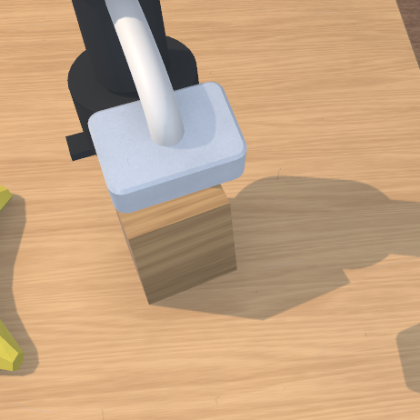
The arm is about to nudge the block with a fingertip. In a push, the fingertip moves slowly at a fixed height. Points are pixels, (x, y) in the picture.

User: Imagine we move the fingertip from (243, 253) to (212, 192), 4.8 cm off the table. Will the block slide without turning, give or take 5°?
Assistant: No.
